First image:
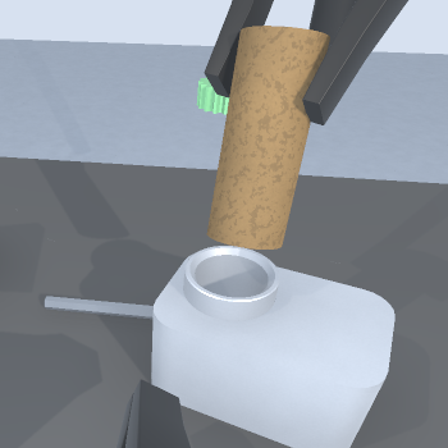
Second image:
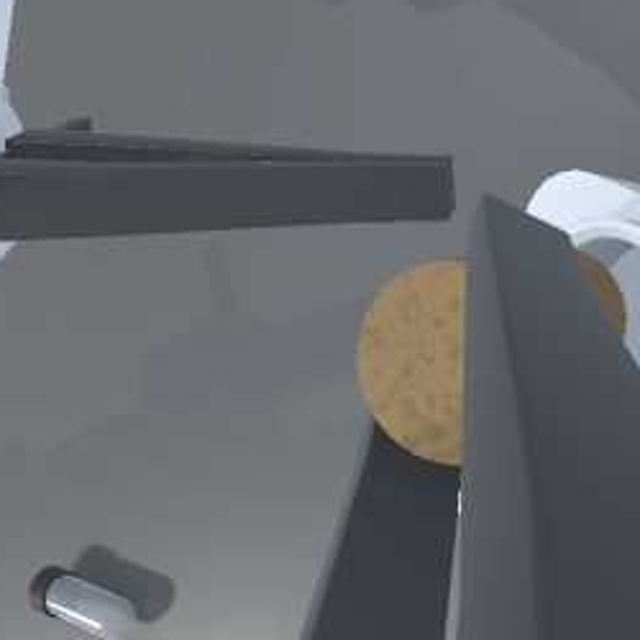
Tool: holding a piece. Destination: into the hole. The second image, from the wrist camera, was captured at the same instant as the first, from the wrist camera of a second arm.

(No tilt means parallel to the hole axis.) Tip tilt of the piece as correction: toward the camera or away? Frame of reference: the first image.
As correction, the tip should be tilted 19° away from the camera.

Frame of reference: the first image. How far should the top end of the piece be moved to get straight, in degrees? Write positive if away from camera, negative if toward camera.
-19°

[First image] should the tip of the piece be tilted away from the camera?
yes

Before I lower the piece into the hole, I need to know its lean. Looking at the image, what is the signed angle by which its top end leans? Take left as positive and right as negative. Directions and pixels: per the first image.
-2°

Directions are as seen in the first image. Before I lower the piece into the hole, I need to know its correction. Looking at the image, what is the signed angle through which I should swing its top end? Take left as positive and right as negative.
2°

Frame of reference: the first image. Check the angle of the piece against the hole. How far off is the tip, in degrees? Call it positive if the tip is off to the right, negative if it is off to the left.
-2°

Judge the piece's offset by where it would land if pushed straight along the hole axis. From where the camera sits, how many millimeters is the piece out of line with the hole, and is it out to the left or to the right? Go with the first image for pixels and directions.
2.3 mm, to the right

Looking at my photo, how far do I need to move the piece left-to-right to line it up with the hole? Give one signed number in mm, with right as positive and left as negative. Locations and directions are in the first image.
-2.3 mm

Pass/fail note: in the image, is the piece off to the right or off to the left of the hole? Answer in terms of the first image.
Off to the right
